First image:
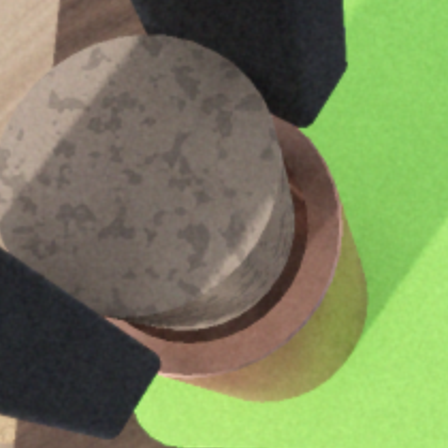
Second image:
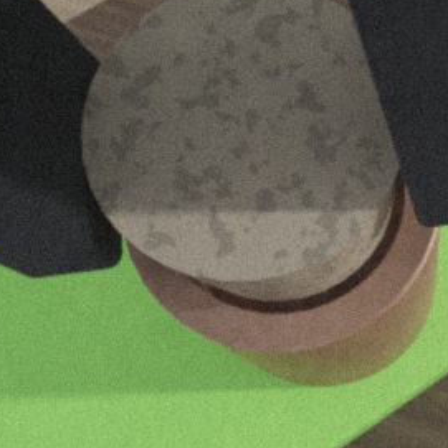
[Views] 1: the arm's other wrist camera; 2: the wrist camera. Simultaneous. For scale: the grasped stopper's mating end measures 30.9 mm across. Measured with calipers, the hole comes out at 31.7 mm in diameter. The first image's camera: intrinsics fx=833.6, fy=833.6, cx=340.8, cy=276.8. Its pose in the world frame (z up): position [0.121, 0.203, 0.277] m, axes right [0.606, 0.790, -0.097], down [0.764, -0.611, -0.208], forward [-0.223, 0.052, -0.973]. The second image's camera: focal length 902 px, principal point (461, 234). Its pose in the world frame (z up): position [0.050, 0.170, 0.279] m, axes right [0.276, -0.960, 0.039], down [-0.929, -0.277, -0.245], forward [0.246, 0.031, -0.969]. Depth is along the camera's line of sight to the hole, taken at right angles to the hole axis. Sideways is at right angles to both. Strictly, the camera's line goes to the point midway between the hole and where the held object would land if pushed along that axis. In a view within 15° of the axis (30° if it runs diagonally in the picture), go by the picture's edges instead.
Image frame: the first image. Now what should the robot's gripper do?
It's lined up and straight, so guide it straight in.
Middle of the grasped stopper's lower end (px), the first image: (190, 226)
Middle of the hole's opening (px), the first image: (195, 230)
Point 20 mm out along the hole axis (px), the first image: (149, 184)
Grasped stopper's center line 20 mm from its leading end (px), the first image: (142, 179)
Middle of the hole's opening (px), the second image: (282, 192)
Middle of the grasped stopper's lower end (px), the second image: (280, 189)
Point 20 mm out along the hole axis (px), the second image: (253, 138)
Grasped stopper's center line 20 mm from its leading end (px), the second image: (250, 134)
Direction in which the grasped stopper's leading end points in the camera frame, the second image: [-0.04, 0.24, 0.97]
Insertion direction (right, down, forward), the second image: [-0.04, 0.24, 0.97]
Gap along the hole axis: 1.8 mm
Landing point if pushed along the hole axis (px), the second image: (282, 193)
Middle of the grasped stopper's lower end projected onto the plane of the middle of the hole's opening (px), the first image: (194, 229)
